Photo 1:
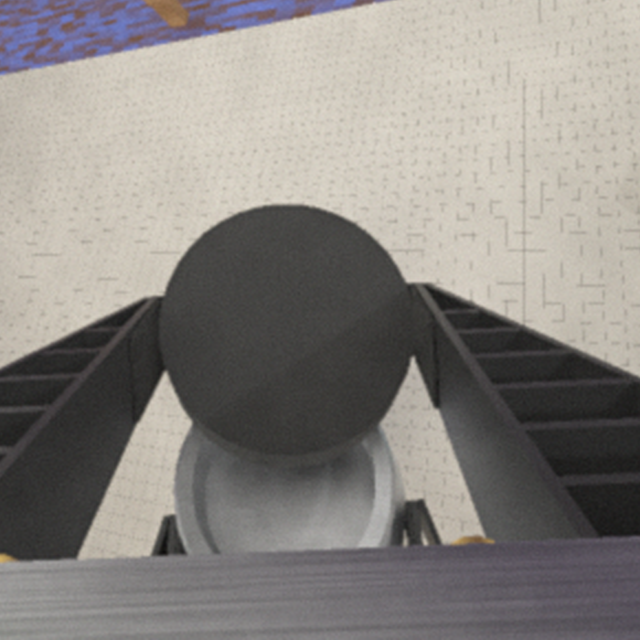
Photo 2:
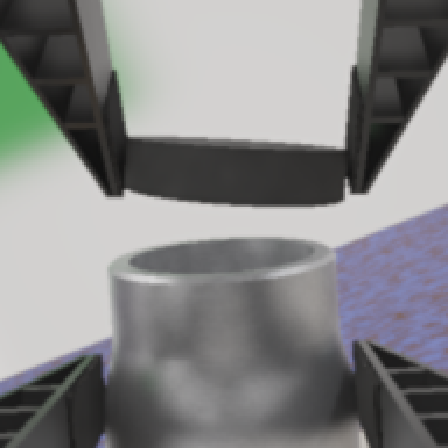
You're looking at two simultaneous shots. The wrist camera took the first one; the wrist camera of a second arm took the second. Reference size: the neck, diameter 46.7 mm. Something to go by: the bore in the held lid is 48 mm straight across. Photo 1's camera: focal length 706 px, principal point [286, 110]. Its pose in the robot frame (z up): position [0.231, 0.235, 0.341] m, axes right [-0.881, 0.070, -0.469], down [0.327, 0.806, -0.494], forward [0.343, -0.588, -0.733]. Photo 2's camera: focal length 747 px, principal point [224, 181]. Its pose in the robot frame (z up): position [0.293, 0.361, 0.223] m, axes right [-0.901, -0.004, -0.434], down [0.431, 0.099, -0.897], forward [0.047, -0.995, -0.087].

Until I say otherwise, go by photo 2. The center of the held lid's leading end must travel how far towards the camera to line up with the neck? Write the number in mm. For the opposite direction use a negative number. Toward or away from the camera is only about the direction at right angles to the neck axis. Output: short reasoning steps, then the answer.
Leading end at [234, 193], neck at [221, 254]
Gap along the axis ≈ 10.1 mm
Pushed straight on, it lands at [236, 234]
Its miss has a component of 18.8 px further from the camera
Scale that way ≈ 0.72 px/mm
Offset = 18.8 / 0.72 = 26.1 mm
=> +26.1
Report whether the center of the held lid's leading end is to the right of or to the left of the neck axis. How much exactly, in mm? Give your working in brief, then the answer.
Leading end at [234, 193], neck at [221, 254]
Gap along the axis ≈ 10.1 mm
Pushed straight on, it lands at [236, 234]
Its miss has a component of 16.8 px to the right
Scale that way ≈ 4.48 px/mm
Offset = 16.8 / 4.48 = 3.8 mm
=> 3.8 mm right
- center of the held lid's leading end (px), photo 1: [286, 336]
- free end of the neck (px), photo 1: [283, 478]
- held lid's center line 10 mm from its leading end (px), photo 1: [287, 319]
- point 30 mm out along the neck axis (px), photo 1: [264, 446]
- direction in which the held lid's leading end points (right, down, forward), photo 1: [-0.01, 0.60, 0.80]
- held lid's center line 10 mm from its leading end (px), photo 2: [236, 151]
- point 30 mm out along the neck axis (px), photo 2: [212, 109]
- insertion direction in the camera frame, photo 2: [0.06, 1.00, 0.08]
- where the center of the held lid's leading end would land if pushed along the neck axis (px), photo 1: [291, 351]
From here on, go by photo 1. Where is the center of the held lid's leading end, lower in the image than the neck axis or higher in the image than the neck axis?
higher
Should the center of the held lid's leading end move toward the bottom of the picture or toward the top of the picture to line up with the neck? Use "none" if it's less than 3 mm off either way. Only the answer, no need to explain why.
down
